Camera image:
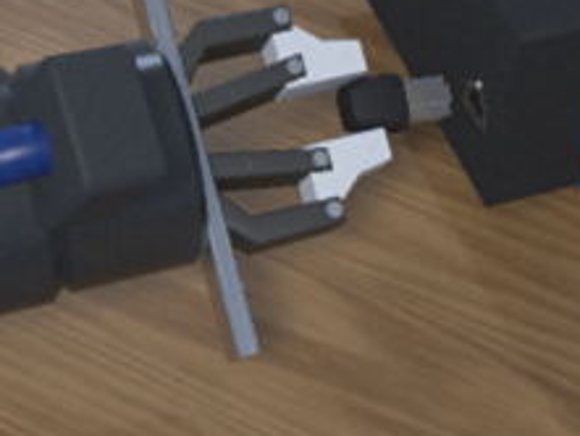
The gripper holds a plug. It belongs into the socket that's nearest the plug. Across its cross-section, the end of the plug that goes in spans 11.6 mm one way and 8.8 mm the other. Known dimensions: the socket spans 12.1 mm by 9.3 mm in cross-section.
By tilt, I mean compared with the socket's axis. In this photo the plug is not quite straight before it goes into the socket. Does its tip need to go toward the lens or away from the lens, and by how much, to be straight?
Toward the lens, 11.3°
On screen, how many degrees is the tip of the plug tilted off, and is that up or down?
5.6°, down
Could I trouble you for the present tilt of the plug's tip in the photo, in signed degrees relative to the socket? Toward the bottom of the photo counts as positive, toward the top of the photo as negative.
+5.6°
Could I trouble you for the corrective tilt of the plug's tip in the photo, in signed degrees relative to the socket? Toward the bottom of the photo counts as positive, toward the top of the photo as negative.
-5.6°
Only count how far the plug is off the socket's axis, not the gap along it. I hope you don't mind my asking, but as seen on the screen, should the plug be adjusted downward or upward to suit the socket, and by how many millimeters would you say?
Downward, 4.5 mm
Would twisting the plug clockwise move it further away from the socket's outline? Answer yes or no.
Yes
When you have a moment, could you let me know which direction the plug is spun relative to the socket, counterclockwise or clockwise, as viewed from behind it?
Clockwise
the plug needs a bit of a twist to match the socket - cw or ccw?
ccw
